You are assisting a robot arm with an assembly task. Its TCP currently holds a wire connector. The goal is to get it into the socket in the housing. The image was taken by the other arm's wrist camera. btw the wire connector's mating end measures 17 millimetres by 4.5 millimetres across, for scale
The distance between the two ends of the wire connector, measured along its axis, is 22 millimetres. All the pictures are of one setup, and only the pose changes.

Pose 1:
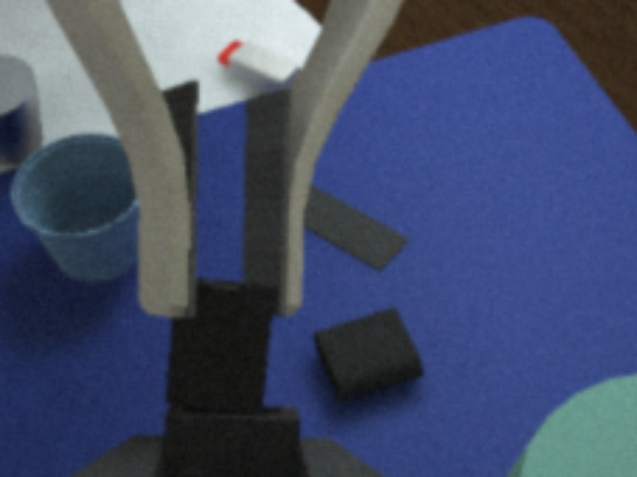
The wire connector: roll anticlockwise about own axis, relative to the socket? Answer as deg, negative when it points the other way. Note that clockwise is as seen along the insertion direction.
-4
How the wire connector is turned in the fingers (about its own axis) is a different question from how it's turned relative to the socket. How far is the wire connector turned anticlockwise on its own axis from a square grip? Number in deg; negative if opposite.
-31
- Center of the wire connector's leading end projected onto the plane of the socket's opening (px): (214, 412)
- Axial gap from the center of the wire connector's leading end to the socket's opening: 1.0 mm

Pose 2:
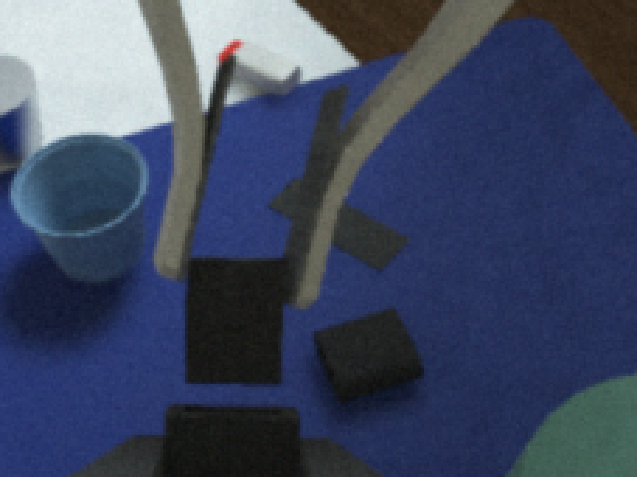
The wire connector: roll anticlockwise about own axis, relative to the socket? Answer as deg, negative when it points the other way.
0
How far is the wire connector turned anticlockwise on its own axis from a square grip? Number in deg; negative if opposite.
-9
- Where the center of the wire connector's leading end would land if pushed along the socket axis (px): (232, 410)
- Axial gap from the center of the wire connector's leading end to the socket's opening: 4.9 mm

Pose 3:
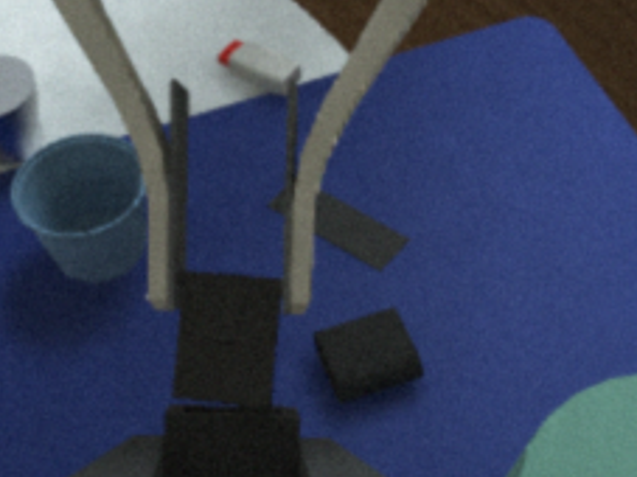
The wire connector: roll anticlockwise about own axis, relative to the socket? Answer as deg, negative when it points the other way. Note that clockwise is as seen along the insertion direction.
-5
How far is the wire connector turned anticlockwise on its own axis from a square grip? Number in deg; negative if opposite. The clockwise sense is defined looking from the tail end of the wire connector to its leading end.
0
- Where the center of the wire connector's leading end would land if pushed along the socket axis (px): (221, 415)
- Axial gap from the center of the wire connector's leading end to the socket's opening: 2.2 mm

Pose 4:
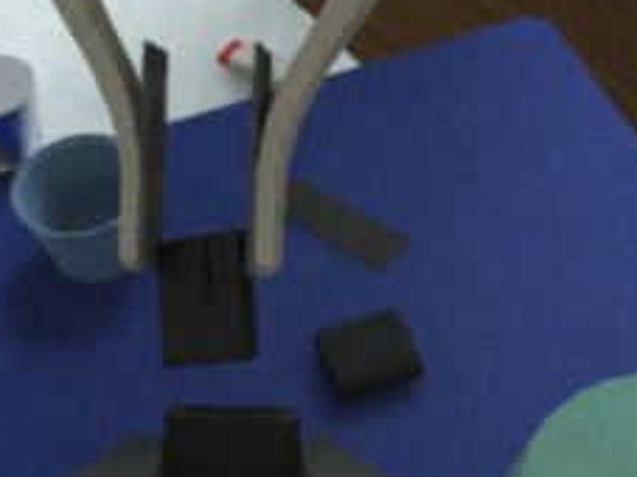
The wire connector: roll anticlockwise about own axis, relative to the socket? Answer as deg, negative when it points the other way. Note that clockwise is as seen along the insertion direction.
-30
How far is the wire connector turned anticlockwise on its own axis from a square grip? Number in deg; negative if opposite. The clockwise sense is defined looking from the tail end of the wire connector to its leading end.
-22
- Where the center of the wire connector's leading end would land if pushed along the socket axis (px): (209, 413)
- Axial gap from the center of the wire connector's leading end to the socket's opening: 8.7 mm

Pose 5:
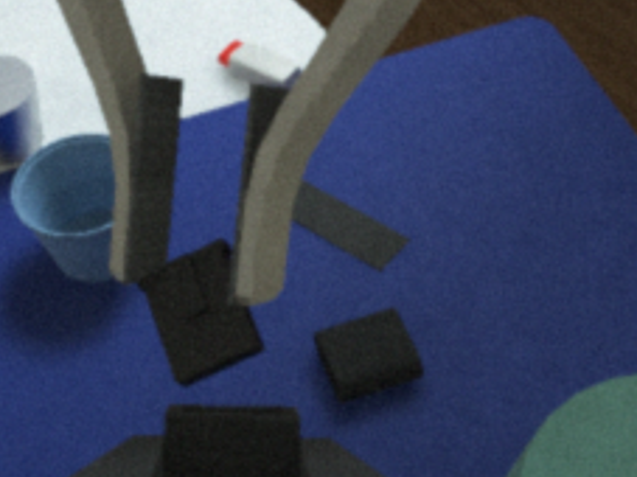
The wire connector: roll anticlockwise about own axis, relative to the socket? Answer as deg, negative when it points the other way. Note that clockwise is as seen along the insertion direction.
-18
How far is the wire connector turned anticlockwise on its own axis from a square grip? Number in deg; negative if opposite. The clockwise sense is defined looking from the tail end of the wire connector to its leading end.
1
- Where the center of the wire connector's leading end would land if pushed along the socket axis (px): (220, 405)
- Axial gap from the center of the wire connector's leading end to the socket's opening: 6.9 mm
